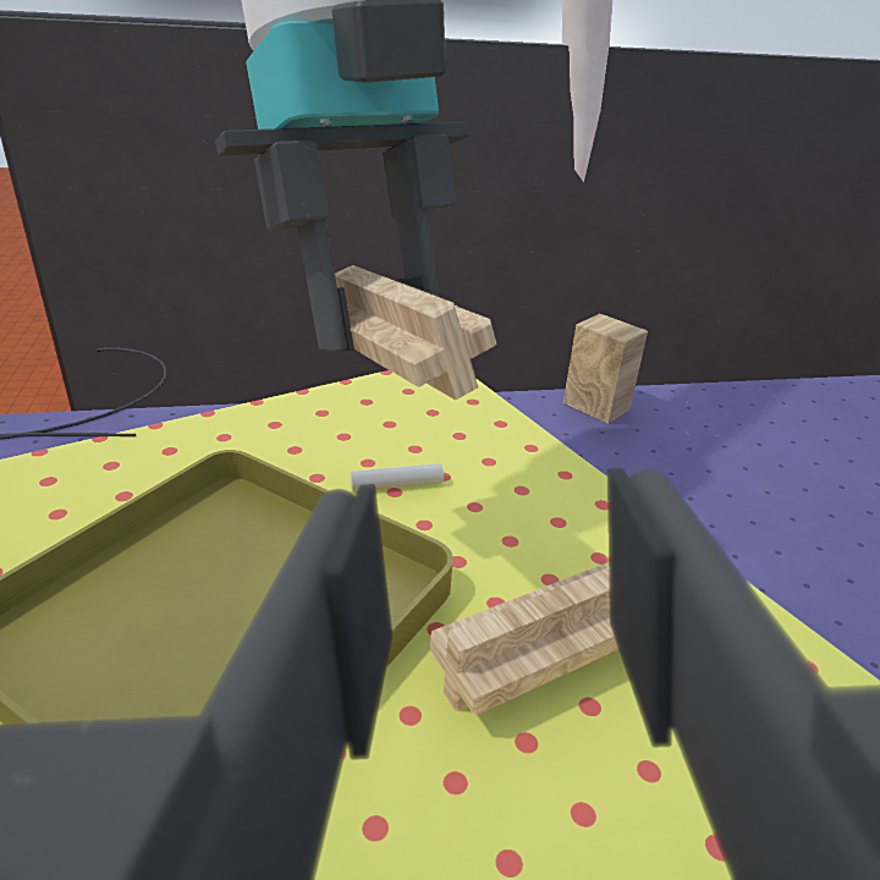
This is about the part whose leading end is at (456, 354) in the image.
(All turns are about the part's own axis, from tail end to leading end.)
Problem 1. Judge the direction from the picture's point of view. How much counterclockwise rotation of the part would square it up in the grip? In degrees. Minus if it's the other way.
-17
